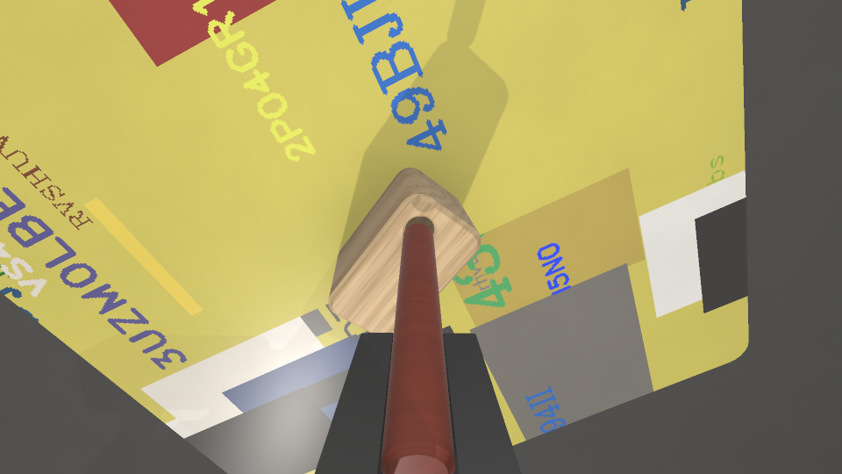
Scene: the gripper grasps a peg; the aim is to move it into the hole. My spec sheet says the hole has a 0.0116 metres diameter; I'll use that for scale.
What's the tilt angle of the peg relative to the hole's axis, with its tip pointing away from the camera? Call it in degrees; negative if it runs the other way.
2
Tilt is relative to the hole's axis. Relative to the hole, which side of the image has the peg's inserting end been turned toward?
Right
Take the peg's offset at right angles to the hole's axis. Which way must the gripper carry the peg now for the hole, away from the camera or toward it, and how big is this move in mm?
Away from the camera, 1.9 mm.
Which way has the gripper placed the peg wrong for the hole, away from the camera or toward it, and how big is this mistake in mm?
Toward the camera, 1.9 mm.
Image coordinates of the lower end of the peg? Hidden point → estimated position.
[418, 236]
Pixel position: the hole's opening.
[420, 231]
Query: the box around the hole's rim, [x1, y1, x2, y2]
[404, 217, 434, 244]
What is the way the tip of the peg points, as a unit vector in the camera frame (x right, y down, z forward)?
[0.00, -0.41, 0.91]
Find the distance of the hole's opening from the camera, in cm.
13.6 cm
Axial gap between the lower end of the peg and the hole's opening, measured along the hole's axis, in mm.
7.8 mm
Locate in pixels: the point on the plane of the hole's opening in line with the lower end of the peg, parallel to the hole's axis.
[416, 227]
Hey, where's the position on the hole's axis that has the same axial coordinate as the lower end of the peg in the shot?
[422, 239]
